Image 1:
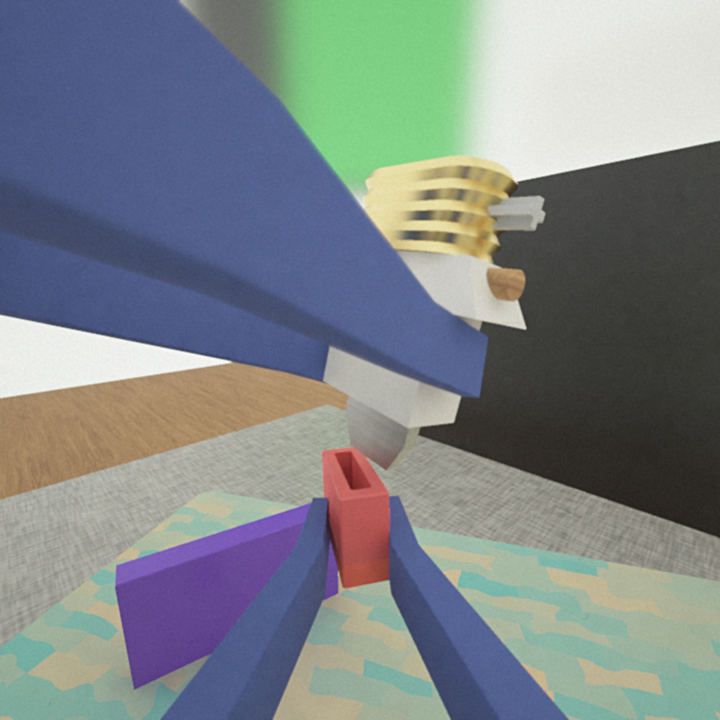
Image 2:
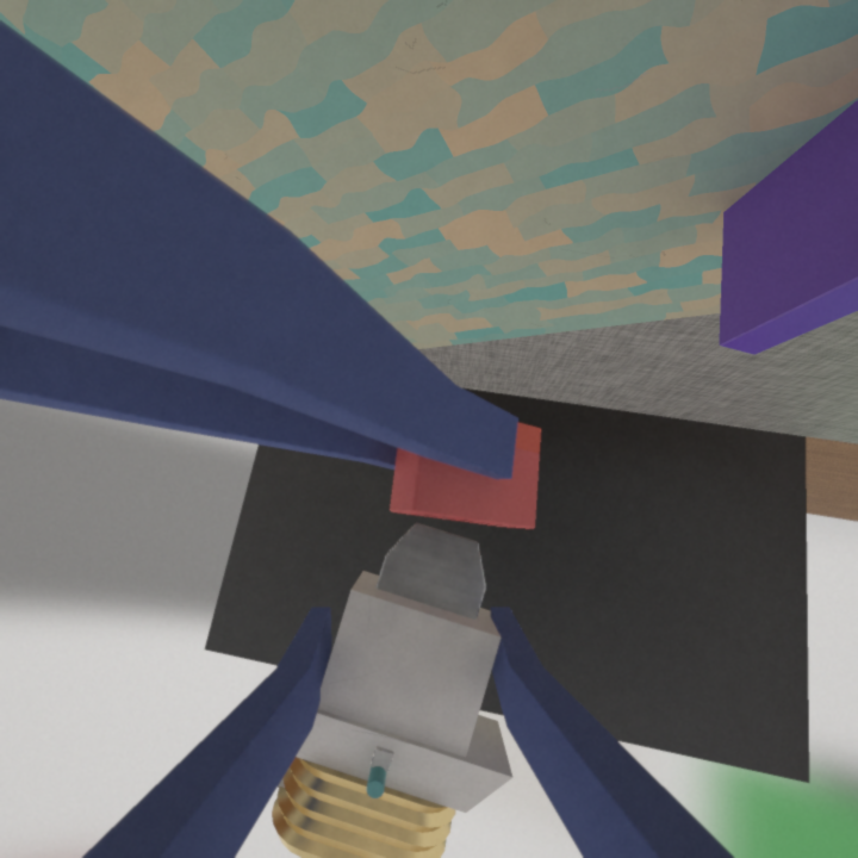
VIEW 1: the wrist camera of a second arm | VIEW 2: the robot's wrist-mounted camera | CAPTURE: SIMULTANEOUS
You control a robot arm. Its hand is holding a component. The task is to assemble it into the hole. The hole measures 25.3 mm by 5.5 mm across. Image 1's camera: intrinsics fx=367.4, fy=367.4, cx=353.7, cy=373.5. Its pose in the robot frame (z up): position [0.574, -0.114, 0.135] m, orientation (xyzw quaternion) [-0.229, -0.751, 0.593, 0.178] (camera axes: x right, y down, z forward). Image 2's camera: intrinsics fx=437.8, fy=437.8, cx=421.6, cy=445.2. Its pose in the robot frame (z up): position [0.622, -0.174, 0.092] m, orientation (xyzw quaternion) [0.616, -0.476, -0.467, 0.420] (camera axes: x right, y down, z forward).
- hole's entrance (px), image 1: (350, 468)
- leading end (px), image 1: (370, 456)
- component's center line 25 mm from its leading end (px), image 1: (390, 371)
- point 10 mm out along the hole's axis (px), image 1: (349, 434)
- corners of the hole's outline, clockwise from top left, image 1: (333, 452), (351, 450), (372, 487), (350, 490)
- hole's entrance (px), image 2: (463, 520)
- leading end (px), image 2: (446, 532)
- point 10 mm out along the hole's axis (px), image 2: (459, 565)
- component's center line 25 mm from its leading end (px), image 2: (415, 634)
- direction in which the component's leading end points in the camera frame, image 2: [0.29, -0.96, 0.04]
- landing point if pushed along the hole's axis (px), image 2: (447, 519)
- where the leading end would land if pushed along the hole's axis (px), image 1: (371, 466)

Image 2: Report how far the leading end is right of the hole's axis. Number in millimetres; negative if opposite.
-4

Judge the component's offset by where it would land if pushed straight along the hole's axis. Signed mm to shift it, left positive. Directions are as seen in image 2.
-4 mm

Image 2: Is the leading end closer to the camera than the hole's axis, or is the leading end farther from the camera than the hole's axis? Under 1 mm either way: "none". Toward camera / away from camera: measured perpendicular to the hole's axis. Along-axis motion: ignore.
farther

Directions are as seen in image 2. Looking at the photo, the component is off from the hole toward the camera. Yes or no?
No

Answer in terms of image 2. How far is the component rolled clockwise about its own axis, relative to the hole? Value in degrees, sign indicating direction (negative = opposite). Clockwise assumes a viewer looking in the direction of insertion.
-27

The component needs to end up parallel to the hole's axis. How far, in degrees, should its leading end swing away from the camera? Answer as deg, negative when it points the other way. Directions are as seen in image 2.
8

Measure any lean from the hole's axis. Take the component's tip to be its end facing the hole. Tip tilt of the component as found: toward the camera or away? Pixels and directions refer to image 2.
As found, the tip is tilted 8° toward the camera.

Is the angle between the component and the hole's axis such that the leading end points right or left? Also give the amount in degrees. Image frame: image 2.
11° right

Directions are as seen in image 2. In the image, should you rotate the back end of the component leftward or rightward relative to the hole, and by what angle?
Rightward, 11°
